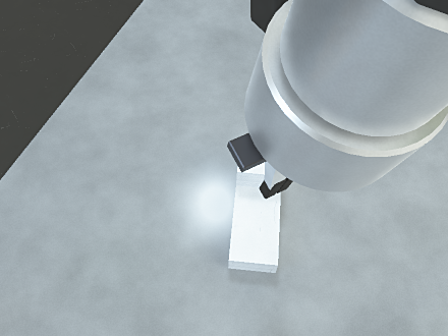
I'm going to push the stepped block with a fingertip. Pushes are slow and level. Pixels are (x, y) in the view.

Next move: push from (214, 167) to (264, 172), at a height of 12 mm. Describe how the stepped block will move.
It slides, and turns clockwise by about 35° (seen from above).
